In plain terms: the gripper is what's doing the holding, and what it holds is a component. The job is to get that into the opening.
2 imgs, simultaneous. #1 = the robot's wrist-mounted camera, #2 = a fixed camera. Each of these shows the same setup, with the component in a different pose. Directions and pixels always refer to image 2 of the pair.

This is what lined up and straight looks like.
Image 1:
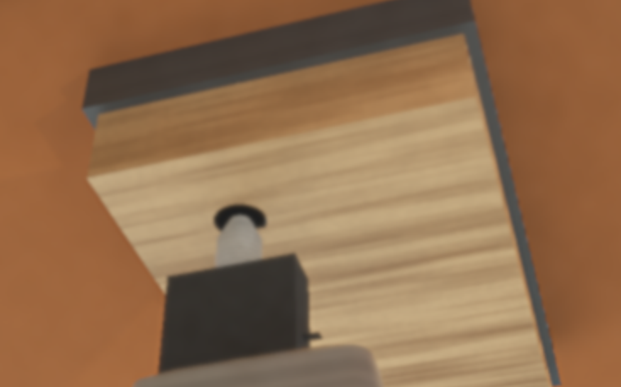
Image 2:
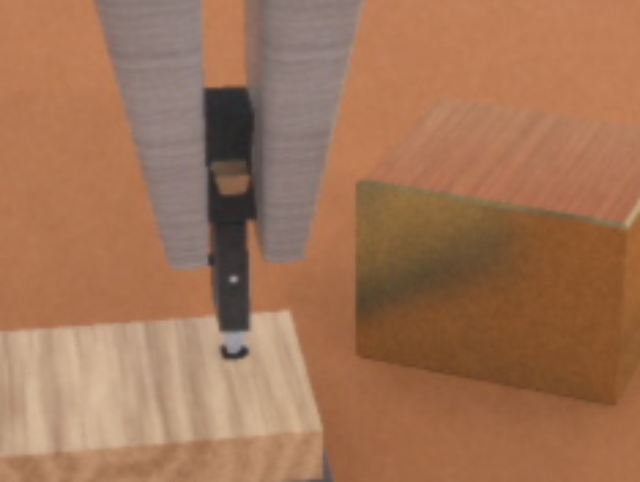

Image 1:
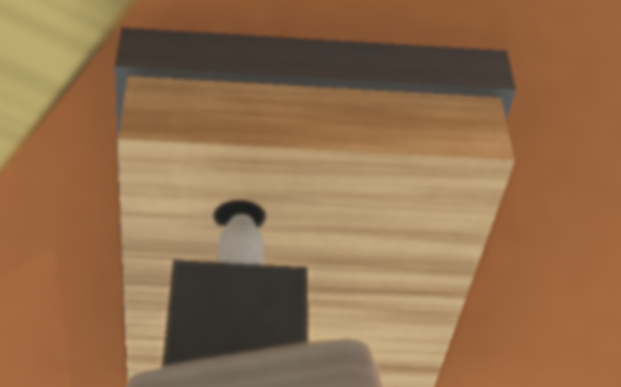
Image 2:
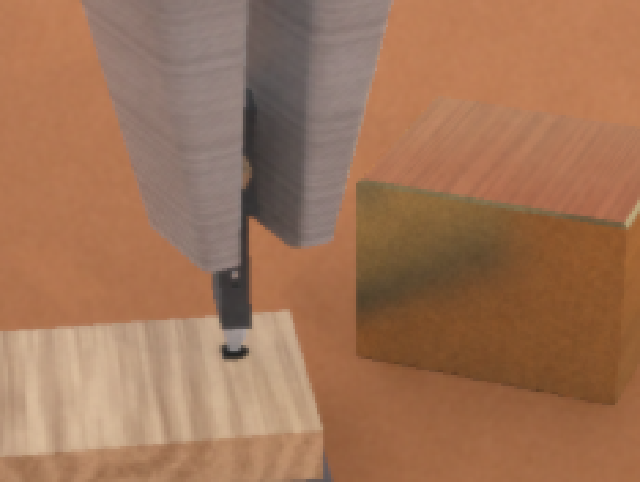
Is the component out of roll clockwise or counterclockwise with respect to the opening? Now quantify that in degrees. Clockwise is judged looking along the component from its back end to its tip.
0°
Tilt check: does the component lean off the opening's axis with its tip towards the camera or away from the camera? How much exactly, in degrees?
0°
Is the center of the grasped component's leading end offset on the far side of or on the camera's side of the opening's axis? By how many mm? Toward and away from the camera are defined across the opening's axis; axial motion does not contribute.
camera's side, 0.2 mm
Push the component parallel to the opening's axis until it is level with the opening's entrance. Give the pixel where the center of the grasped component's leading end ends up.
(233, 352)
